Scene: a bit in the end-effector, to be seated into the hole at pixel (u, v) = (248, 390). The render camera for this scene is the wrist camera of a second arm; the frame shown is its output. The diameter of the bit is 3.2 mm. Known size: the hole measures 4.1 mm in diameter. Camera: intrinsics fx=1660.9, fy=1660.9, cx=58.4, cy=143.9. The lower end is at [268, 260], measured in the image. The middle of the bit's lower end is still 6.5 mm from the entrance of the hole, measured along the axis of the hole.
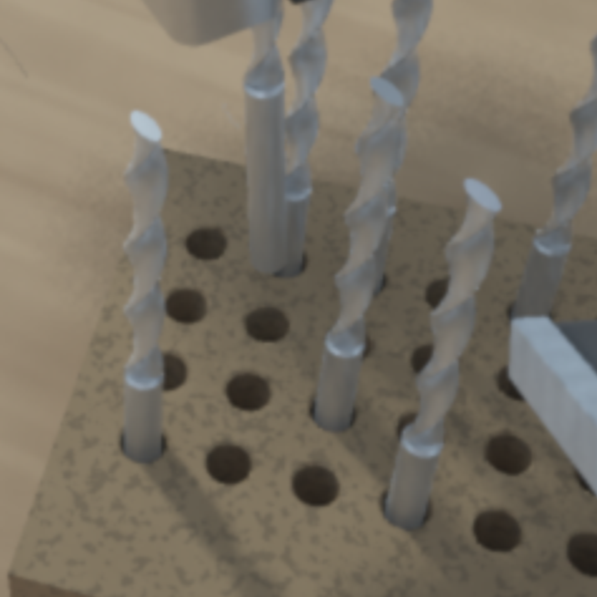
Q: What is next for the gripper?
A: Tilt the bit's upper end 4 degrees to the right and 3 degrees away from the viewer, pivoting on its lower end. Move the bit 0.6 mm to the left and 9.8 mm toward the viewer. Then slide it straight in.
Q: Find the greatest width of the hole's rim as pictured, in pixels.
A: 46 px
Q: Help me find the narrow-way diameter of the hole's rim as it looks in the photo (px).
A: 38 px
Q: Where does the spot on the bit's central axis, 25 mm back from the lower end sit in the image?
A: [263, 77]
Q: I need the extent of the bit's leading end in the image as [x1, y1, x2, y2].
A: [250, 246, 286, 275]
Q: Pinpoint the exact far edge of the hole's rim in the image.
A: [250, 371]
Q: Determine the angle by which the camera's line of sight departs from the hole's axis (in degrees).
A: 33 degrees
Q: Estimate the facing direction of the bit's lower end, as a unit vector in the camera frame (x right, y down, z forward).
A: [0.11, 0.63, 0.77]
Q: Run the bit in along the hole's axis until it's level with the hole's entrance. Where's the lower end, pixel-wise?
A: [264, 303]
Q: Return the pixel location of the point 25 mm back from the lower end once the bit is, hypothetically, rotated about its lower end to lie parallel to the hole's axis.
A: [287, 68]
